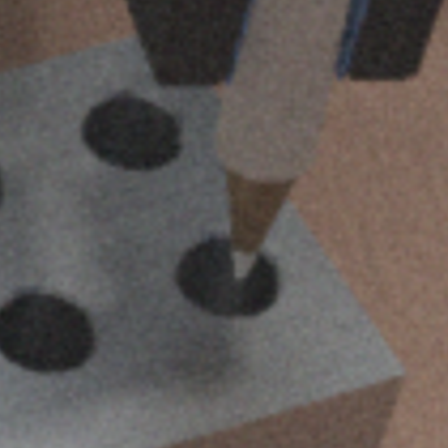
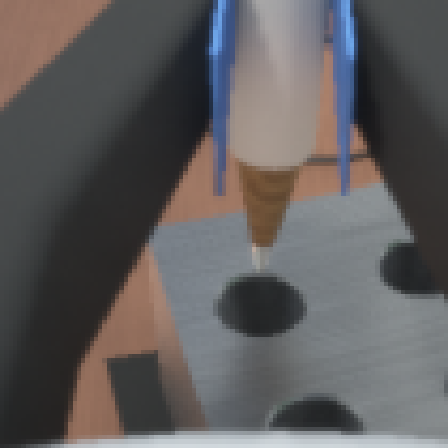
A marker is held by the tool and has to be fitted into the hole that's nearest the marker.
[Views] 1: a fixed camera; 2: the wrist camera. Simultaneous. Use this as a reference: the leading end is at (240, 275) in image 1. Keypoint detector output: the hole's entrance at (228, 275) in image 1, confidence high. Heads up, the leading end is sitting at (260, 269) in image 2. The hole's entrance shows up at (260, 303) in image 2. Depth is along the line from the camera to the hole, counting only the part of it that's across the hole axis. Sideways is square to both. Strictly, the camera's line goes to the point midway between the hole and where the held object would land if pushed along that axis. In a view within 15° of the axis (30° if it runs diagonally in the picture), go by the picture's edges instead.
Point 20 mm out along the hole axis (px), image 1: (257, 175)
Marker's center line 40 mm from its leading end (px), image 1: (281, 67)
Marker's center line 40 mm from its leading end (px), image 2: (277, 60)
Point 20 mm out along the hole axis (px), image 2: (259, 210)
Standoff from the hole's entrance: 4.2 mm
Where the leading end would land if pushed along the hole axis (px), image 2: (260, 287)
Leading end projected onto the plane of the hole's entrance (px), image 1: (234, 296)

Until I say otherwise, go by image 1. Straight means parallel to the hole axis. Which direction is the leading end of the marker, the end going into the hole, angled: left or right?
right

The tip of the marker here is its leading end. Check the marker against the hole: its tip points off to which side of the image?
Right

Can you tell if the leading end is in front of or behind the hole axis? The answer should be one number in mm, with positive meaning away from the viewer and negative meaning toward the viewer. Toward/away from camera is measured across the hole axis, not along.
-3.2

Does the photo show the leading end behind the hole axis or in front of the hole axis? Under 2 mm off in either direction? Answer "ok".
In front

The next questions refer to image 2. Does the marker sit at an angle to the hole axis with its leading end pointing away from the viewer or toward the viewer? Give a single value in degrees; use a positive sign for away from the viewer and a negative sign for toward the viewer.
0

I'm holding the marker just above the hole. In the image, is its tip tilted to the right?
No
